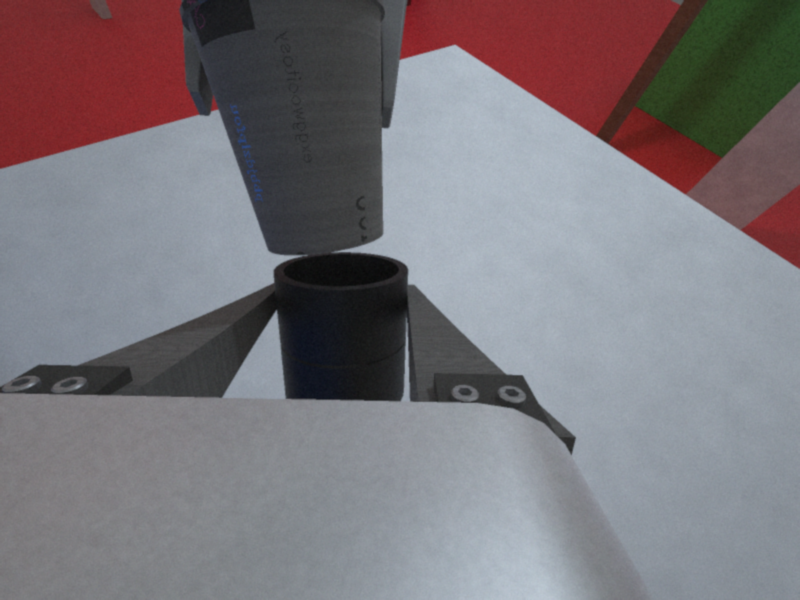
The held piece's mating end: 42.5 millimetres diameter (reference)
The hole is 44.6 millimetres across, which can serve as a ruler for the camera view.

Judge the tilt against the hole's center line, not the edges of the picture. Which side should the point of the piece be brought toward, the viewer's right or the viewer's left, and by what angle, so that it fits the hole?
The viewer's left, 7°

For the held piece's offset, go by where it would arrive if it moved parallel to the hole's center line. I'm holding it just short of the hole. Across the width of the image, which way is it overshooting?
To the left.

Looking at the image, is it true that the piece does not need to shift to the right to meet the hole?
No

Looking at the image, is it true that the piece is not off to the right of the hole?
Yes

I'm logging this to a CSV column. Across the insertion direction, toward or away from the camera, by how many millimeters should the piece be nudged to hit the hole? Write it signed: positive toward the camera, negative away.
-3.0

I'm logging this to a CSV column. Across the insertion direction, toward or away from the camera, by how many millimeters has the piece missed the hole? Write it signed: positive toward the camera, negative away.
3.0
